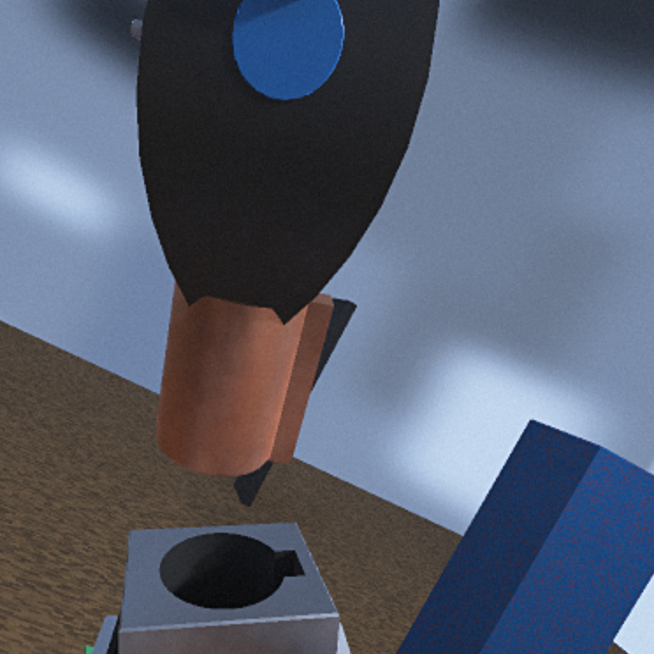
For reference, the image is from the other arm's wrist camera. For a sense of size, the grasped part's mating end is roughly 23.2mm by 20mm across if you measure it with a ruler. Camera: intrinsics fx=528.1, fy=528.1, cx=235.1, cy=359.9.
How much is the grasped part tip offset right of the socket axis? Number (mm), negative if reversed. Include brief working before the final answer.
Tip at (213, 440), socket at (222, 566)
Gap along the axis ≈ 25.1 mm
Pushed straight in, it lands at (211, 571)
Its miss has a component of 11.1 px left
Scale that way ≈ 5.52 px/mm
Offset = 11.1 / 5.52 = 2.0 mm
So: -2.0
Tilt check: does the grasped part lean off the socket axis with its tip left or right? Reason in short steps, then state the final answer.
Tip at (213, 440)
50 mm back along its center line: (275, 121)
If it were straight, that would be at (220, 122)
The difference has a component of 52.1 px right
At about 7.22 px/mm, that's 52.1 / 7.22 = 7.2 mm
Its rear end leans asin(7.2 / 50) = 8° that way, so its tip points left
So: left
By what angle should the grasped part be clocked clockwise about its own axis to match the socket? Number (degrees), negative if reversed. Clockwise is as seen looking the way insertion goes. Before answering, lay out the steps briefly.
Across its tip, its midline runs from (149, 428) to (277, 453)
Matched to the socket, that would run from (148, 435) to (276, 446)
So it's rolled about 12° clockwise
So: -12
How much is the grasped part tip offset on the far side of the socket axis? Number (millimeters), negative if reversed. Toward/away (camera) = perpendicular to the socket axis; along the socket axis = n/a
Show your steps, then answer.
Tip at (213, 440), socket at (222, 566)
Gap along the axis ≈ 25.1 mm
Pushed straight in, it lands at (211, 571)
Its miss has a component of 5.2 px towards the camera
Scale that way ≈ 3.38 px/mm
Offset = 5.2 / 3.38 = 1.5 mm
So: -1.5
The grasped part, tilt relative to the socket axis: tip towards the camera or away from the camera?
away
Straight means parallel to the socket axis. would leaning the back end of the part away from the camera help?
yes
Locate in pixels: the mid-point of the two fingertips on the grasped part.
(279, 60)
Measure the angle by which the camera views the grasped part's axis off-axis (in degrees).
56
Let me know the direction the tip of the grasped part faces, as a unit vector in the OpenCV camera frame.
[-0.18, 0.89, 0.42]
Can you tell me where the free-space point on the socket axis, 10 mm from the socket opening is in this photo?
(223, 517)
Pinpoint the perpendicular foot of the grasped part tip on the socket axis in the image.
(225, 437)
